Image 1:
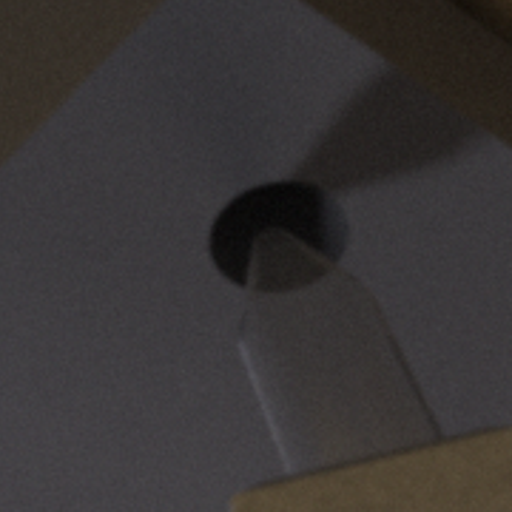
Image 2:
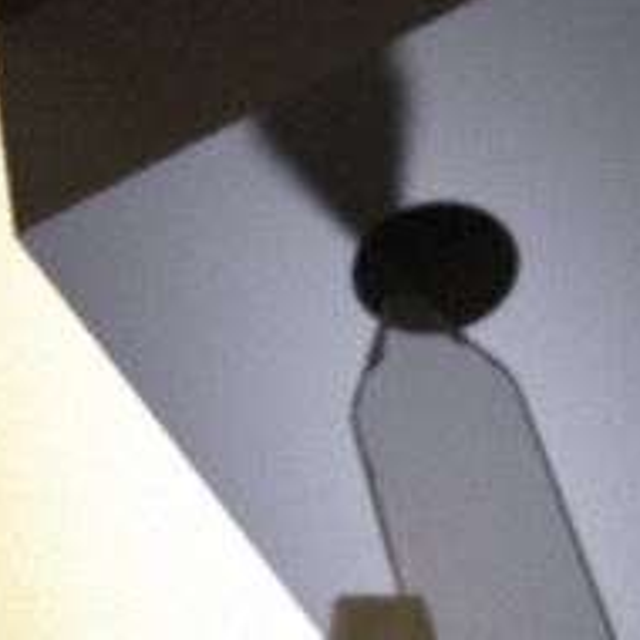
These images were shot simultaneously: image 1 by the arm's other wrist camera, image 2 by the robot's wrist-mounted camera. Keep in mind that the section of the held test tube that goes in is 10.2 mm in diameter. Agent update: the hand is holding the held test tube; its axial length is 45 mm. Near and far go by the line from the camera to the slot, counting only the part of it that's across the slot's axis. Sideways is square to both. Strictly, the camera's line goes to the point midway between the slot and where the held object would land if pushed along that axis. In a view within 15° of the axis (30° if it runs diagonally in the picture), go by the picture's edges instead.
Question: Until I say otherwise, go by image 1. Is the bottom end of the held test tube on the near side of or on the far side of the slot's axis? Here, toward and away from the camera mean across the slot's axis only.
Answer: near side

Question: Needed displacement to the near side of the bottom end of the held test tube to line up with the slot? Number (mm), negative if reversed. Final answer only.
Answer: -3

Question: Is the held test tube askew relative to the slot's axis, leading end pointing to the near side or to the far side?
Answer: far side

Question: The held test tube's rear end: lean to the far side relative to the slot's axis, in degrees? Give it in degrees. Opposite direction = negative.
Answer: -2

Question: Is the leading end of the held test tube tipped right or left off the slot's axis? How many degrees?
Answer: left, 3°

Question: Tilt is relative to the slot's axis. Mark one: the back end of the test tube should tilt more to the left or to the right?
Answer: left

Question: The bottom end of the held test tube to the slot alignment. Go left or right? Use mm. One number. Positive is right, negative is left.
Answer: 1
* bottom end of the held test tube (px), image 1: [270, 240]
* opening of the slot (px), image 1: [279, 237]
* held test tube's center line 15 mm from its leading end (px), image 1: [338, 392]
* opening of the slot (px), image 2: [435, 268]
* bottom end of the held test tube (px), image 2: [403, 309]
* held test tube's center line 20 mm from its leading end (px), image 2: [484, 556]
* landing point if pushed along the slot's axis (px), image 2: [392, 278]
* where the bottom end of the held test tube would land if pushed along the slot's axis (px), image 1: [261, 214]

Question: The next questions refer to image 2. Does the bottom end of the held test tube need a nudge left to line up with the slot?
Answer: no
